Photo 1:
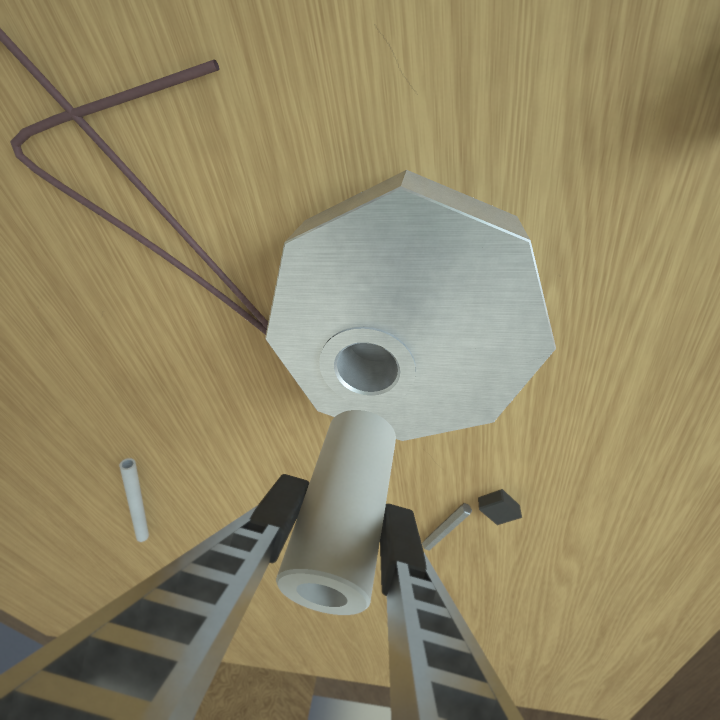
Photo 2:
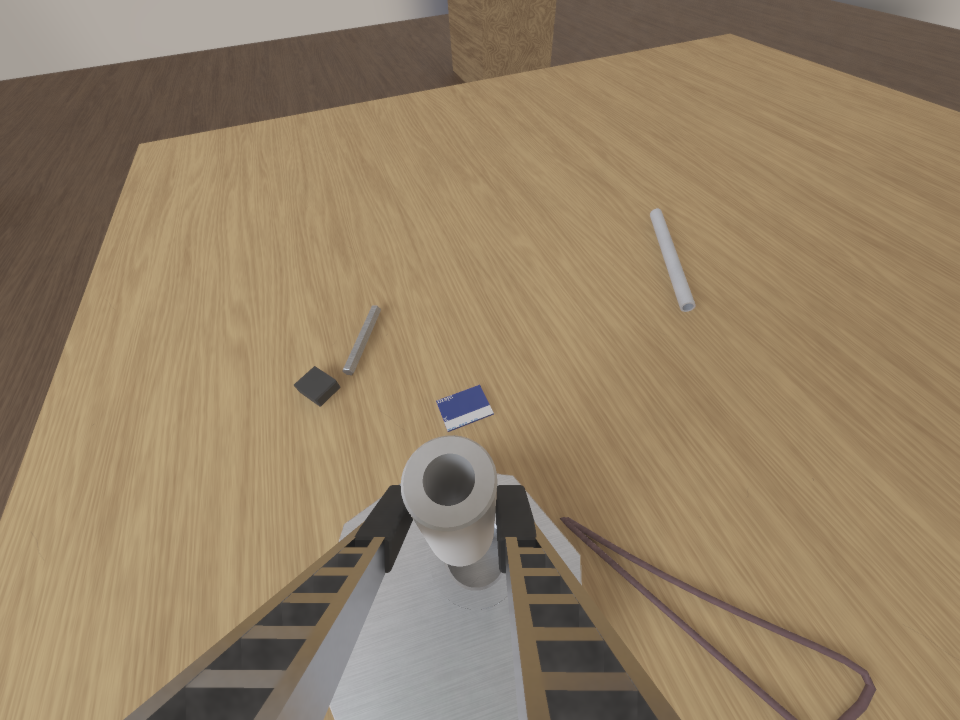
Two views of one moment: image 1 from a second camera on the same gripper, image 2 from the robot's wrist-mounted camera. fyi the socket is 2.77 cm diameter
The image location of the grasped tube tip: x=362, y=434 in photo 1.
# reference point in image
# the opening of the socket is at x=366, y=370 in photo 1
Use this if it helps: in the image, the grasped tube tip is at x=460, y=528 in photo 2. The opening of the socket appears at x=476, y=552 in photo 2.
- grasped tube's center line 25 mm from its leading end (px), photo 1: x=347, y=491
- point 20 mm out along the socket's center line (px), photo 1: x=359, y=400
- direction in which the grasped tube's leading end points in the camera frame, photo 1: [0.18, -0.61, 0.77]
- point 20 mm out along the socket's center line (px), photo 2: x=473, y=543
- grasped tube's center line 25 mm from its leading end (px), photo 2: x=456, y=511
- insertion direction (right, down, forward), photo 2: [0.04, 0.59, 0.81]
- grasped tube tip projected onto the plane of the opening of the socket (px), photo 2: x=466, y=545
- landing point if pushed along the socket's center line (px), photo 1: x=374, y=377
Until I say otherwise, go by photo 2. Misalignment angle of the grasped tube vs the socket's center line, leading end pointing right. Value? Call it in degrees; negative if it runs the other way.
-1
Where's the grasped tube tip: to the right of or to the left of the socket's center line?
left
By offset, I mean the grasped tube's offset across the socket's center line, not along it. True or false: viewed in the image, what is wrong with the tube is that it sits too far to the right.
False
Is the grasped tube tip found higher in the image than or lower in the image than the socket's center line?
higher
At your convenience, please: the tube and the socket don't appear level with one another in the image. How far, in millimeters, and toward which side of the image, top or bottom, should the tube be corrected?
Toward the bottom, 2.9 mm
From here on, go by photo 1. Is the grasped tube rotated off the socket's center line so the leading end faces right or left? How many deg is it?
1 degree right
